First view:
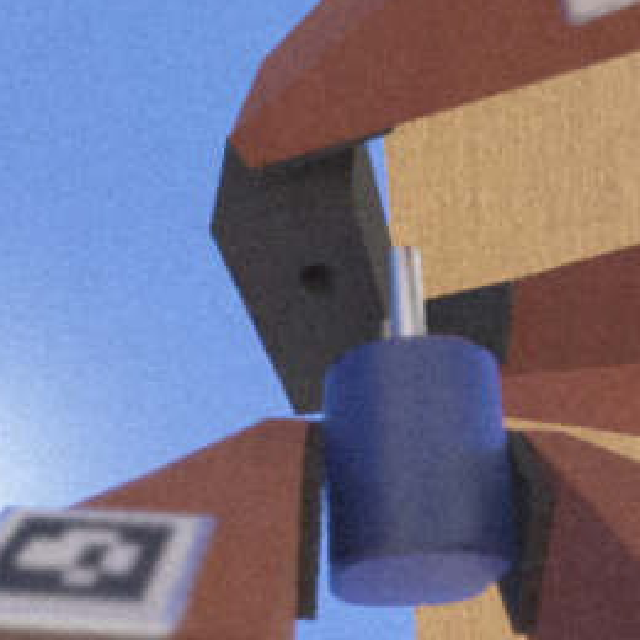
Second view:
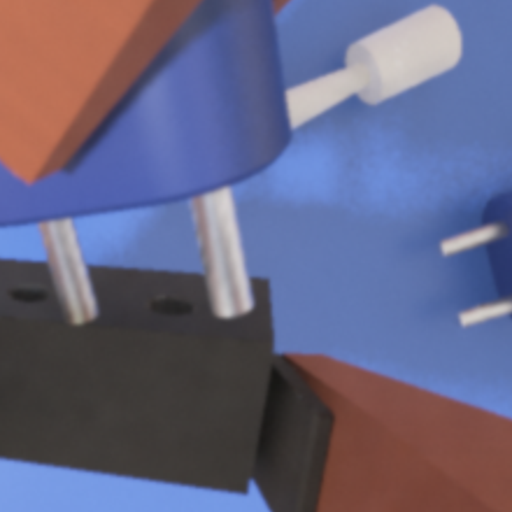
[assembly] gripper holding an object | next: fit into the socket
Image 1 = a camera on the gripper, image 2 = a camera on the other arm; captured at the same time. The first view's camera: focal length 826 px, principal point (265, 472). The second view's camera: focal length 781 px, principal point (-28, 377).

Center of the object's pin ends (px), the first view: (394, 291)
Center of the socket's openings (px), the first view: (333, 326)
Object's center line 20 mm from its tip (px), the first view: (404, 421)
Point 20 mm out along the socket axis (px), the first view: (327, 427)
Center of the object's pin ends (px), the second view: (153, 315)
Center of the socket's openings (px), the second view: (99, 298)
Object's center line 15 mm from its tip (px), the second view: (123, 194)
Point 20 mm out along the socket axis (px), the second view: (107, 147)
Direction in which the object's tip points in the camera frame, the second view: [0.31, 0.86, 0.39]
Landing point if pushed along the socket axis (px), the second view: (151, 340)
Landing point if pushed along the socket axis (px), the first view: (394, 275)
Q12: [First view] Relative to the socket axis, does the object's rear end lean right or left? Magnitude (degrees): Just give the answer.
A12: 4° right
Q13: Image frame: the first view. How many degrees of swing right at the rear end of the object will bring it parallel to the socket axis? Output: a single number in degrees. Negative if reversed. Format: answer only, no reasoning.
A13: -4
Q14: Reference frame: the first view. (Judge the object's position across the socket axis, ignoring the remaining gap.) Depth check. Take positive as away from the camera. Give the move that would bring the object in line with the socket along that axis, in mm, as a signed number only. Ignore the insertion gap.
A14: +10
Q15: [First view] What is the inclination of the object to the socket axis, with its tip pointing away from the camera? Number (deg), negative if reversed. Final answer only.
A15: -16
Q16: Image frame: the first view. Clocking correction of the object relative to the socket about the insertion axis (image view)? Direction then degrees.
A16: CCW 17 deg
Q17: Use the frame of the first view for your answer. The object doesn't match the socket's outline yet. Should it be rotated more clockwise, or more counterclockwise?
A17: It should be rotated more counterclockwise.
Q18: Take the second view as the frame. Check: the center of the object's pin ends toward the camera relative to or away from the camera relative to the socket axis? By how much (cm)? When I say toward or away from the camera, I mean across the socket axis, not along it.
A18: 1.2 cm toward
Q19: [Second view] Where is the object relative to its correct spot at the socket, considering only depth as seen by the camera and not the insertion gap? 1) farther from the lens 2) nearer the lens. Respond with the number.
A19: 2
